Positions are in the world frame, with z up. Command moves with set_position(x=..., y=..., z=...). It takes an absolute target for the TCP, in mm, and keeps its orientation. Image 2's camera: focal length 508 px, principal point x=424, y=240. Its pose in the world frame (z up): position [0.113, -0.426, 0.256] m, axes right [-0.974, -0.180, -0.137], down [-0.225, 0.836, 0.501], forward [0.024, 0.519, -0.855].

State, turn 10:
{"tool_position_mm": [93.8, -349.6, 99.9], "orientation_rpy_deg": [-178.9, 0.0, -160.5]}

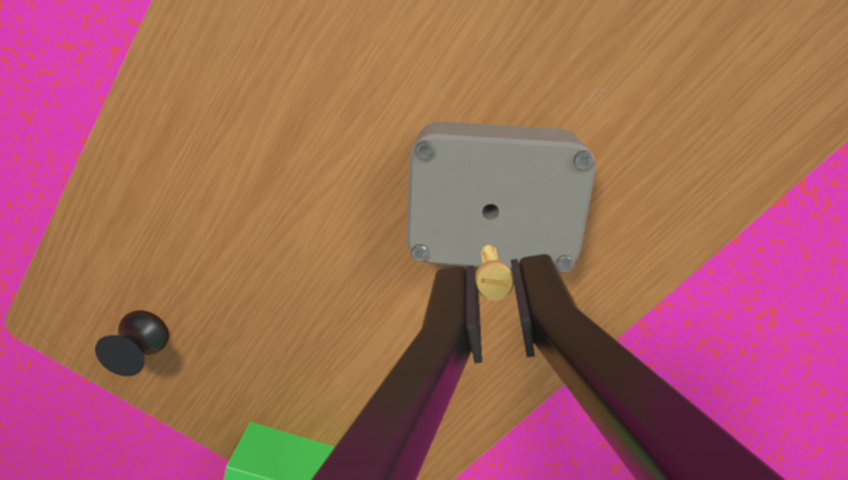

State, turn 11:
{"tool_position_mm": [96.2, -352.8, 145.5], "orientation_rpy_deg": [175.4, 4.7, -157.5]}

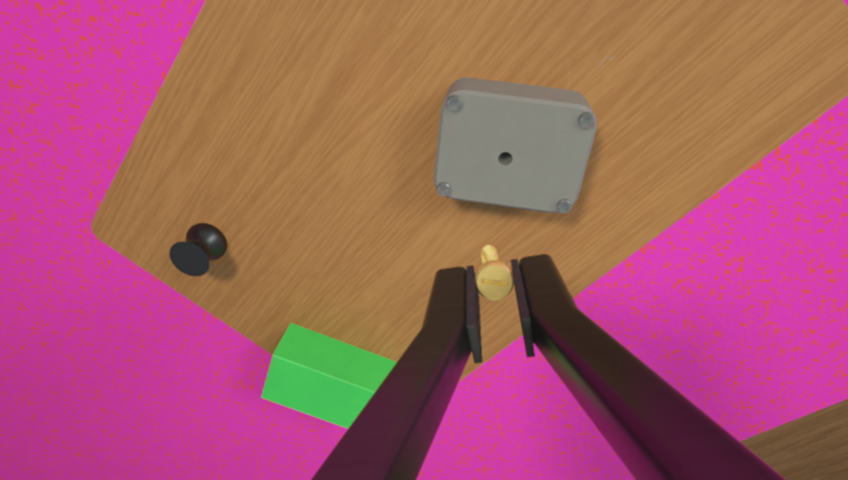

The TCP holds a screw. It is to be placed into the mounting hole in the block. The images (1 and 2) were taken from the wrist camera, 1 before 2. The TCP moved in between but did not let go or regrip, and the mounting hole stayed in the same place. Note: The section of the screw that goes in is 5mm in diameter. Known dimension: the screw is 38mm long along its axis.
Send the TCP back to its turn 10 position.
set_position(x=93.8, y=-349.6, z=99.9)
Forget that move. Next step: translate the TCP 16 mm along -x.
set_position(x=80.2, y=-352.8, z=145.5)
